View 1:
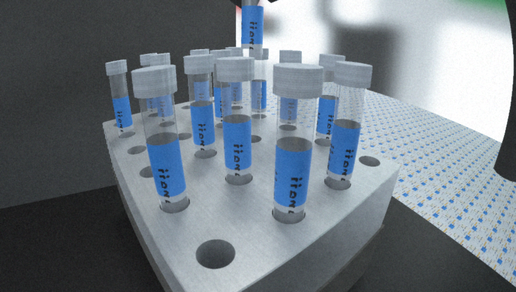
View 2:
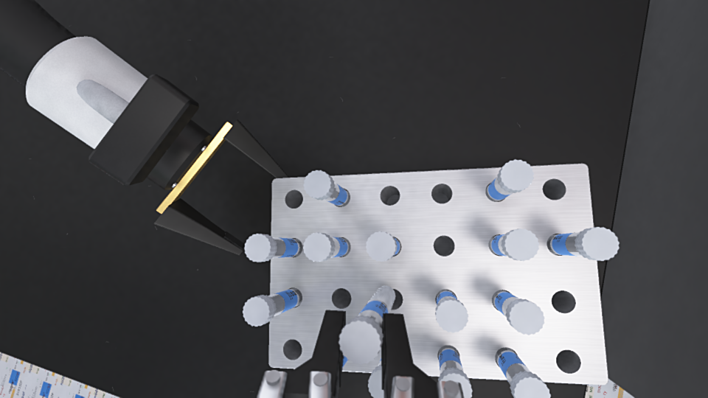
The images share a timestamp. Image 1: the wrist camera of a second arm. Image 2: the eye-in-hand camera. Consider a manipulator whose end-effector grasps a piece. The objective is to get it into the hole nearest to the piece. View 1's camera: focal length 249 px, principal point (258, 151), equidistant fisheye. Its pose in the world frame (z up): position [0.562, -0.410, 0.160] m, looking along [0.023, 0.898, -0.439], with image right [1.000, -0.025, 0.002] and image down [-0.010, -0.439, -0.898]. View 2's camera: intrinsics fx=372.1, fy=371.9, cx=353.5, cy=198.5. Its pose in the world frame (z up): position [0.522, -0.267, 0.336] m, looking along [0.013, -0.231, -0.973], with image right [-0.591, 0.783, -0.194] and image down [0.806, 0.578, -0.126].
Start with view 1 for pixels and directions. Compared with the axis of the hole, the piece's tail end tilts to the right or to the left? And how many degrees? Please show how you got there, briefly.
Tip at (250, 130)
50 mm back along its center line: (251, 45)
If it were straight, that would be at (249, 45)
The difference has a component of 2.2 px to the right
At about 1.83 px/mm, that's 2.2 / 1.83 = 1.2 mm
Its tail end leans asin(1.2 / 50) = 1° that way, so its tip points to the left
Answer: Right, 1°
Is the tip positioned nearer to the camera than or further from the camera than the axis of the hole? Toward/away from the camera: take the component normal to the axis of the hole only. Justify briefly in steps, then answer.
Tip at (250, 130), hole at (251, 138)
Gap along the axis ≈ 7.4 mm
Pushed straight in, it lands at (250, 141)
Its miss has a component of 3.0 px nearer to the camera
Scale that way ≈ 0.64 px/mm
Offset = 3.0 / 0.64 = 4.7 mm
Answer: Nearer
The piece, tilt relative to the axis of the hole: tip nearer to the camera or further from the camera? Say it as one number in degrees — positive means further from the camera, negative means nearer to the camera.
-2
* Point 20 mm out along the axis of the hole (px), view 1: (251, 108)
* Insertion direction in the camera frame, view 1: [0.00, 0.90, 0.44]
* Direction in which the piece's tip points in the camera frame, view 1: [-0.02, 0.91, 0.40]
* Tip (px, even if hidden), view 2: (385, 295)
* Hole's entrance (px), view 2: (392, 299)
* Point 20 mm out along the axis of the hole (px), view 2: (389, 304)
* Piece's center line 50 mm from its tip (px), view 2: (375, 313)
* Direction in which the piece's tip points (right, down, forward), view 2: [0.18, 0.08, 0.98]
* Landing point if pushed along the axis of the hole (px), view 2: (387, 293)
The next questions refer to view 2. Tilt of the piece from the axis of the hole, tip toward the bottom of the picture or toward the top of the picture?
Up
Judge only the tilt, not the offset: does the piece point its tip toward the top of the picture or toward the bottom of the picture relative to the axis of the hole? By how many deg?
Up, 2°
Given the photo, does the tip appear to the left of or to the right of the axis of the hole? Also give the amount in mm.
Left, 3.3 mm
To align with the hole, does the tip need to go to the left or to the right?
Right
